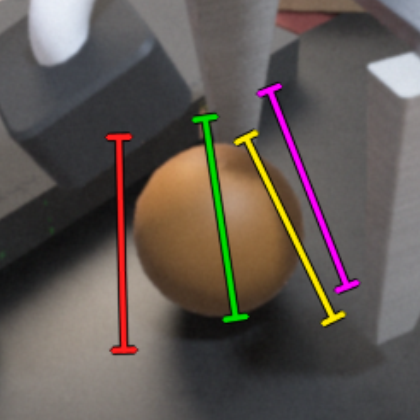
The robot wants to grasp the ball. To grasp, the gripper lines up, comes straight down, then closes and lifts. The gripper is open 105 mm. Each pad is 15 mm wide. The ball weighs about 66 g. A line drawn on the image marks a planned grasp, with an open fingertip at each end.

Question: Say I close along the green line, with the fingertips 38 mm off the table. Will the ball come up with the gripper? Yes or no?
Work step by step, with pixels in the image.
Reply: Open fingertips: [205, 118] and [235, 317]
Way in: clear.
The fingers overlap it by 22 mm from their tips.
Width at the pads: 57 mm
Once gripped, the pads press on it about 10° from head-on.
Weight: about 66 g
Center of mass: [219, 230], 0 mm horizontally from the middle of where it's gripped
The pads can hold that.
Answer: Yes
